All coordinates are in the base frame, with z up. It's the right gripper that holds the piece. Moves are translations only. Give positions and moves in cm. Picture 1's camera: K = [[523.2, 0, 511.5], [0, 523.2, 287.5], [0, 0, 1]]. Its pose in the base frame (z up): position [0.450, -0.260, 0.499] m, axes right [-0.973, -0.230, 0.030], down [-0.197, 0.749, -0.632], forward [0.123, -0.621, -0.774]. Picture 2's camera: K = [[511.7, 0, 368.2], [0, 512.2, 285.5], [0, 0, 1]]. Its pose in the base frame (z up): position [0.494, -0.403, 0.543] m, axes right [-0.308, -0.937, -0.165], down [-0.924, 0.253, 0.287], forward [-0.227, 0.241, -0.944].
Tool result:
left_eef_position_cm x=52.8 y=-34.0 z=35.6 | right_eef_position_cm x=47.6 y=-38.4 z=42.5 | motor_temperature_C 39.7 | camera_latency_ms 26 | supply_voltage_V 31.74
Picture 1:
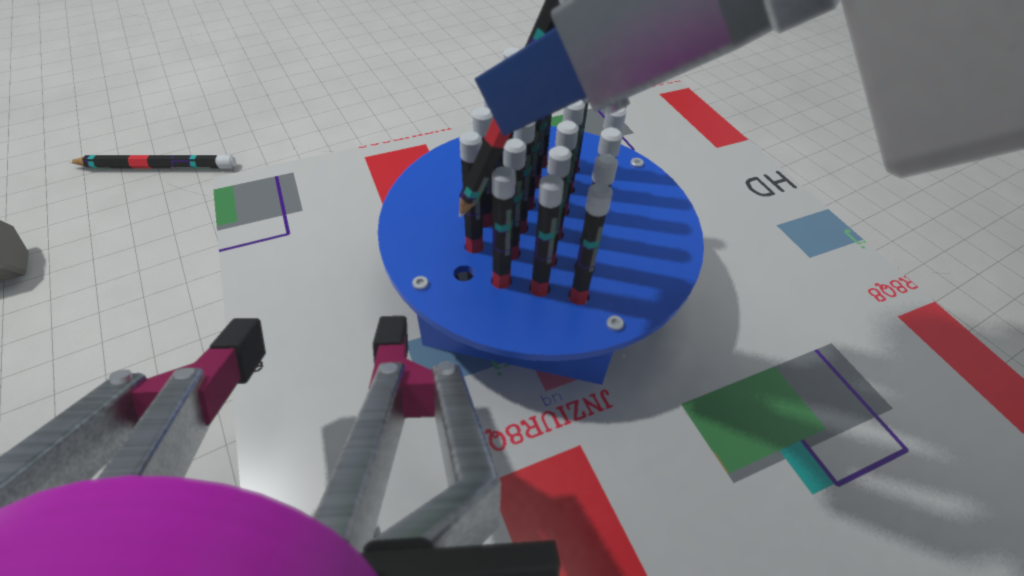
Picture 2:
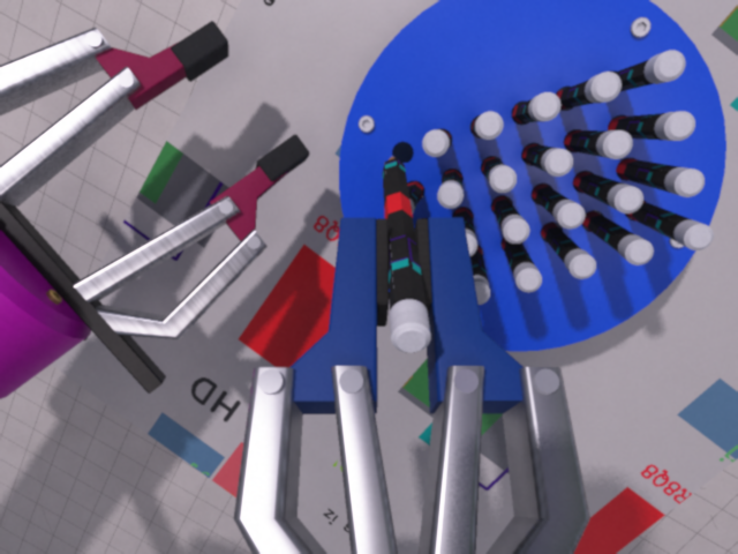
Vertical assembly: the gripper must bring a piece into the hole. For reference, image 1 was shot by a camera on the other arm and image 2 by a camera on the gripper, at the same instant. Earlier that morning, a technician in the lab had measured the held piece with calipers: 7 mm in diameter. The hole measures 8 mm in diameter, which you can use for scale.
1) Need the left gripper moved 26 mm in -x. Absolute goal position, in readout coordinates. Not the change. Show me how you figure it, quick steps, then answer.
Now at x=52.8 y=-34.0 z=35.6
Move by x=-2.6 y=0.0 z=0.0
x: 52.8 - 2.6 = 50.2
y: -34.0 + 0.0 = -34.0
z: 35.6 + 0.0 = 35.6
Answer: x=50.2 y=-34.0 z=35.6
